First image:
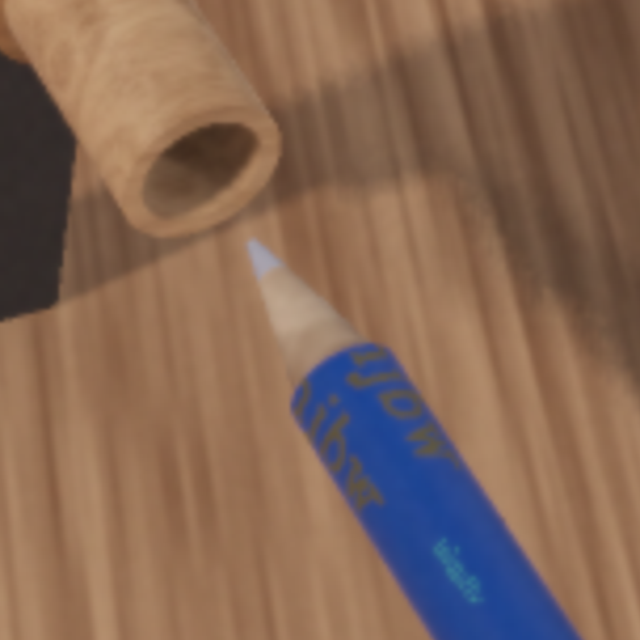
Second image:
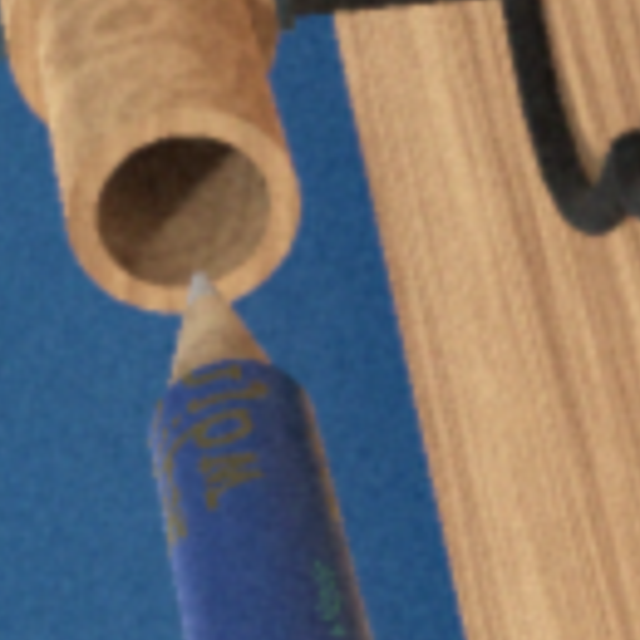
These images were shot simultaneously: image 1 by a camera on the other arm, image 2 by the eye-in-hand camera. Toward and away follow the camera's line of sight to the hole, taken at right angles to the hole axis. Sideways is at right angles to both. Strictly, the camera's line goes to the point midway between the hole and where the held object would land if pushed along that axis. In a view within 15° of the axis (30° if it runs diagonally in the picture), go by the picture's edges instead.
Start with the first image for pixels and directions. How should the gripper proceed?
It's lined up and straight, so guide it straight in.
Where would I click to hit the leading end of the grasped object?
(252, 243)
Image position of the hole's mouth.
(201, 172)
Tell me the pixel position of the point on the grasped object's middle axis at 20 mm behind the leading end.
(358, 408)
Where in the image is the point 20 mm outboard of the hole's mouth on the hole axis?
(304, 332)
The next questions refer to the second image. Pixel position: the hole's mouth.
(183, 212)
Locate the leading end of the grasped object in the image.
(200, 279)
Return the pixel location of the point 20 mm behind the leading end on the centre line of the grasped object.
(237, 453)
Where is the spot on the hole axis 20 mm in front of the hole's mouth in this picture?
(220, 373)
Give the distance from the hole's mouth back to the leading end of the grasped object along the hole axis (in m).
0.0092
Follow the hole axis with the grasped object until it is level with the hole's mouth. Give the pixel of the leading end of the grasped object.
(183, 207)
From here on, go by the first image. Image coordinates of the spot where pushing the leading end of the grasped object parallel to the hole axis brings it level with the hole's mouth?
(205, 171)
